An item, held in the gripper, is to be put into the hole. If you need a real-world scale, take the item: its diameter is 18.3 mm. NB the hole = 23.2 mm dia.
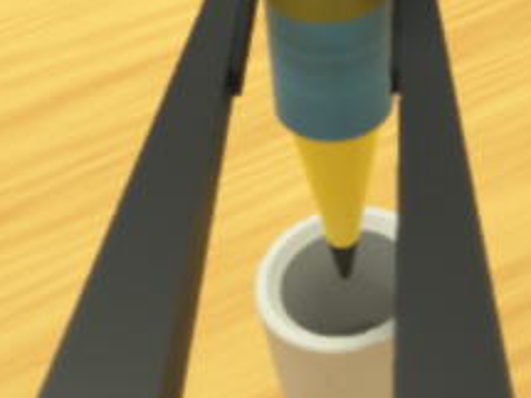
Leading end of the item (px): (345, 274)
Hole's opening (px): (345, 273)
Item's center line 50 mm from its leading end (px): (331, 44)
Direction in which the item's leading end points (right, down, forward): [-0.01, 0.82, 0.57]
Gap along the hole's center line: 2.6 mm
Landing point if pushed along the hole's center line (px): (347, 284)
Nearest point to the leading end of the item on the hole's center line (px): (342, 263)
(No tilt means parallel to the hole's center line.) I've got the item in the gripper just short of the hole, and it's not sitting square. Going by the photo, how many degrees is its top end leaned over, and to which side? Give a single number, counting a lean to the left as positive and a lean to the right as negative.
-5°
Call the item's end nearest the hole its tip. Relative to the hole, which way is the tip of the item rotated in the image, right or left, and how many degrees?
Left, 5 degrees
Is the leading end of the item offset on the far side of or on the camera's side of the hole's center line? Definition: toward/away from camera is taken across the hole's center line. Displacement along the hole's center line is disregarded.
Camera's side
